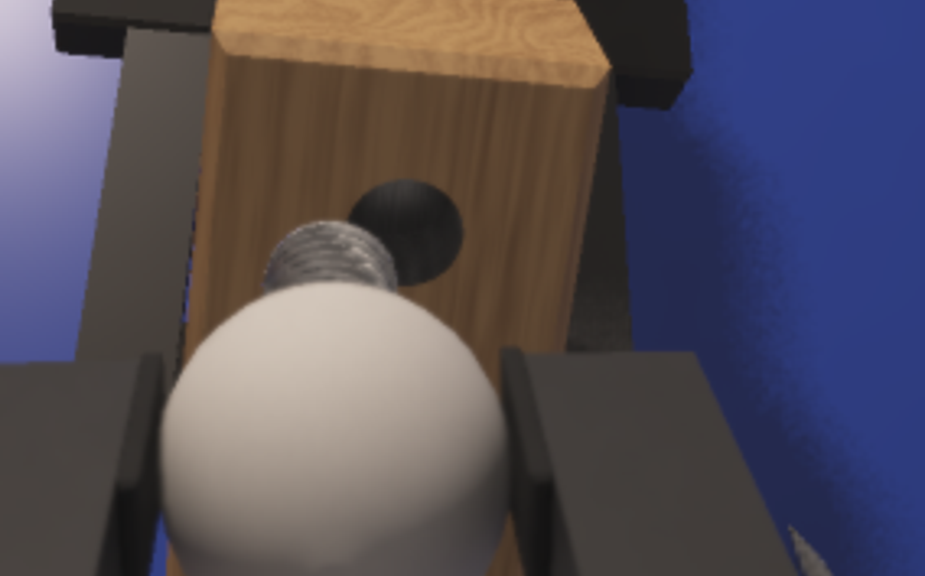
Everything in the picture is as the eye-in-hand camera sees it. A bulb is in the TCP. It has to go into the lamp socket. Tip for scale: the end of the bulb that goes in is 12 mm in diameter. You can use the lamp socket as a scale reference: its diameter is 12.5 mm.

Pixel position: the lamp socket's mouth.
(404, 233)
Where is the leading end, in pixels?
(329, 277)
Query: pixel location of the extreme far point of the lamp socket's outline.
(408, 286)
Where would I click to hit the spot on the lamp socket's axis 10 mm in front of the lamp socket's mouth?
(410, 280)
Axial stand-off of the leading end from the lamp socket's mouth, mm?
22 mm
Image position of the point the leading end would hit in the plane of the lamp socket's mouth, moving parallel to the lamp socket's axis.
(327, 172)
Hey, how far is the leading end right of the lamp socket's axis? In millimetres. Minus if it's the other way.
-8
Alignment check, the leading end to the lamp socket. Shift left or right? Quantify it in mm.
8 mm right
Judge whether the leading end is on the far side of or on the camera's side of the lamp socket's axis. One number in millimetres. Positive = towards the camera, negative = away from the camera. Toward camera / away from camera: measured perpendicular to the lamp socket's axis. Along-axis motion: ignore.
+8
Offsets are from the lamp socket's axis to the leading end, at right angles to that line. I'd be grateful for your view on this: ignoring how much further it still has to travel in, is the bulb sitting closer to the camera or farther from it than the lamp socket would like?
closer
